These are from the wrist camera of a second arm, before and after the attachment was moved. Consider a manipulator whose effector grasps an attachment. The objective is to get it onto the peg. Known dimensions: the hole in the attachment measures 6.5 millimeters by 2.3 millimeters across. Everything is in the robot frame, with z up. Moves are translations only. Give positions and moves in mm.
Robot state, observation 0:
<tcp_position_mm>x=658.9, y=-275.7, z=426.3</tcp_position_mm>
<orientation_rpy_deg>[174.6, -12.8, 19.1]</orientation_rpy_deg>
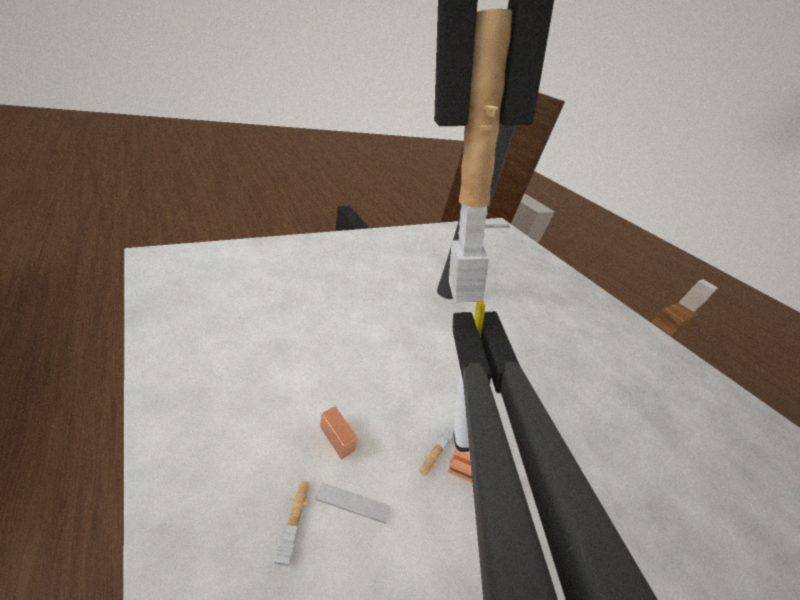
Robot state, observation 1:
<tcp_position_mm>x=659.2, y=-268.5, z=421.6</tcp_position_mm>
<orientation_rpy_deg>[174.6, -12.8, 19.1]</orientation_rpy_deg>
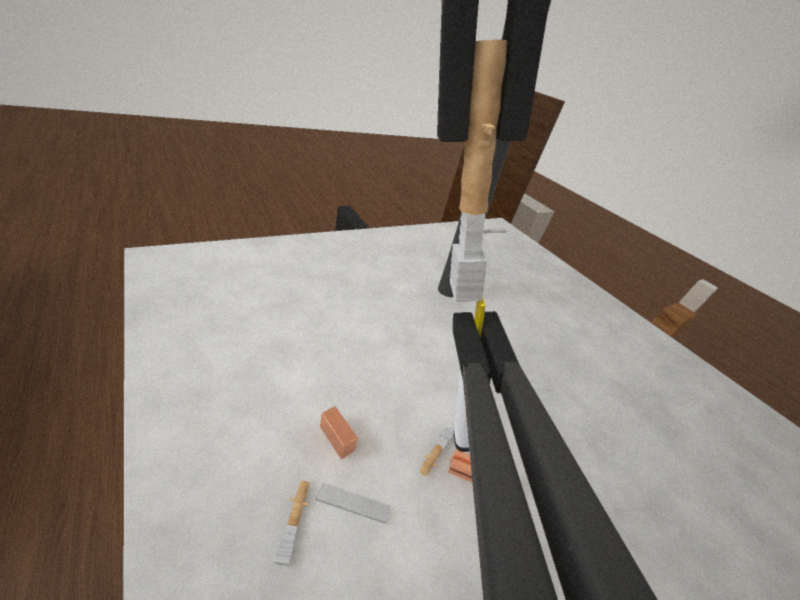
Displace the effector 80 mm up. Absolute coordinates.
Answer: x=659.2, y=-268.5, z=501.6

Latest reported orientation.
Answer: [174.6, -12.8, 19.1]

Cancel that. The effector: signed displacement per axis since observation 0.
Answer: x=0.3, y=7.2, z=-4.7
